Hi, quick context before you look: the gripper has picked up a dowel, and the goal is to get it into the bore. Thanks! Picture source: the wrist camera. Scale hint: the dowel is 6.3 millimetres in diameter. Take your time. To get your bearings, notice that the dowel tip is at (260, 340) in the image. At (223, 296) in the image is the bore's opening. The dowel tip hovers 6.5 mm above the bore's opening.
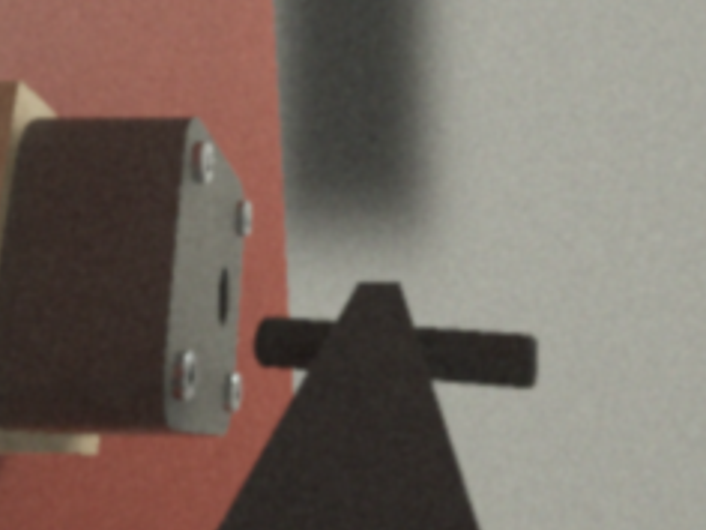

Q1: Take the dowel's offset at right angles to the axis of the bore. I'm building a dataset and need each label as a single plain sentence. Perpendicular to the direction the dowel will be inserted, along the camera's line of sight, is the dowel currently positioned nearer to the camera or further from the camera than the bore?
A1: It is positioned nearer to the camera.
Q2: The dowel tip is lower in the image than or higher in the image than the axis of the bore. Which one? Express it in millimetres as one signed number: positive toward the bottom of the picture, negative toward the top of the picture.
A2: 6
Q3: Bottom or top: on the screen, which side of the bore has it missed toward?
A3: bottom
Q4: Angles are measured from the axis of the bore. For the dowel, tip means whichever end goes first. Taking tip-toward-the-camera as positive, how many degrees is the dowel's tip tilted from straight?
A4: -11 degrees
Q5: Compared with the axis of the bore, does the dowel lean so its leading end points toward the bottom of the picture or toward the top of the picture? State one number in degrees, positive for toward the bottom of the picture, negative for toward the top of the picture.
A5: -4
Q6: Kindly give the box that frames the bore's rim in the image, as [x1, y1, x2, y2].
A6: [217, 267, 229, 326]
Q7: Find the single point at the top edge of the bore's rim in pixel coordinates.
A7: (225, 267)
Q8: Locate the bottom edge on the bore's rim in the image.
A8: (222, 326)
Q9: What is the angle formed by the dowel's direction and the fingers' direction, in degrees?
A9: 78°
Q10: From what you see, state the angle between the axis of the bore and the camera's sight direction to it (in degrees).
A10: 79°
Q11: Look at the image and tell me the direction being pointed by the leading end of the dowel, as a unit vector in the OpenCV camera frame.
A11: [-0.98, -0.01, 0.22]
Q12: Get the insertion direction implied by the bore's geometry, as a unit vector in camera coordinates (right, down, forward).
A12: [-1.00, 0.01, 0.01]
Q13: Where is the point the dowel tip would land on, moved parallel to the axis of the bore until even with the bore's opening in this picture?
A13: (208, 341)
